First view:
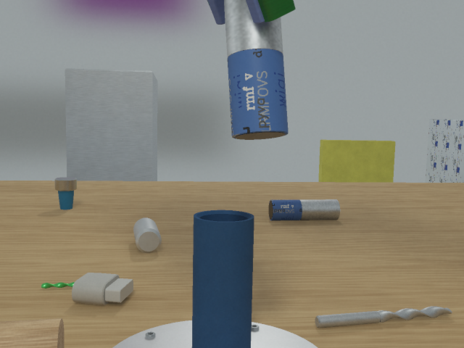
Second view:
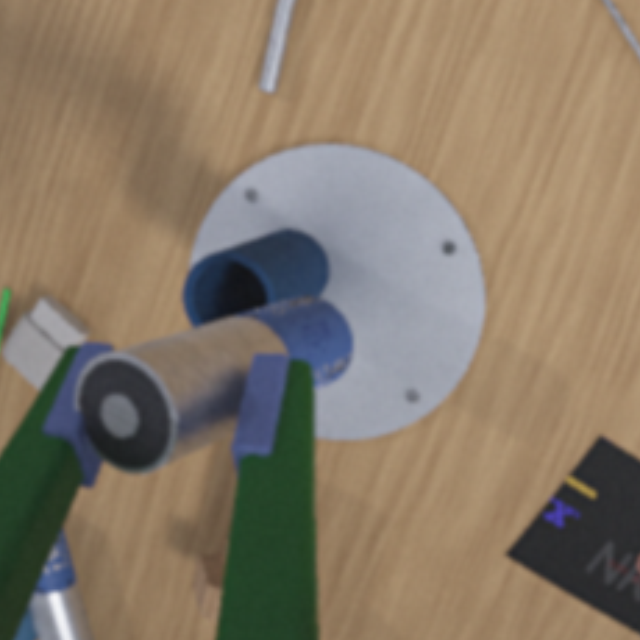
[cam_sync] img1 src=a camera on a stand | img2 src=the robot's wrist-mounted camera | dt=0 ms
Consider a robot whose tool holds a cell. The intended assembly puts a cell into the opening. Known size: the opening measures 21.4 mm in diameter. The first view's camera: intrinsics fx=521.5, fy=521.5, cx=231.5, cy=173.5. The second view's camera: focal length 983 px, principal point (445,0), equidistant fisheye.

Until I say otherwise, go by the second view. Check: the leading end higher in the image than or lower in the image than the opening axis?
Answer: Lower
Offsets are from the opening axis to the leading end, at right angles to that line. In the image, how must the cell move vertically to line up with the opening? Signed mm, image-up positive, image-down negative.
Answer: +1.3 mm
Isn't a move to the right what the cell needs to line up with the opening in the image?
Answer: No
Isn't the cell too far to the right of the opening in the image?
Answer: Yes
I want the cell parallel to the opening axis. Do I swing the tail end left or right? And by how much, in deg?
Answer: Right, 11.6°
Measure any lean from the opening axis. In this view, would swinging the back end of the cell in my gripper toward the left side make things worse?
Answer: Yes
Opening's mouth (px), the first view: (223,215)
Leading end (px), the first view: (260,136)
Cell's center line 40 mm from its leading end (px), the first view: (253,30)
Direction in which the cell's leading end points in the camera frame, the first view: [0.06, 1.00, -0.07]
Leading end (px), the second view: (311,341)
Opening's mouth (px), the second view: (228,300)
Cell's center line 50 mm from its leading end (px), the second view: (189,389)
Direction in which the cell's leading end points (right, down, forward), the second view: [0.32, 0.13, 0.94]
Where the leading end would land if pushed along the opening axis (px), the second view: (347,311)
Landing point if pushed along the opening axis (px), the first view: (257,232)
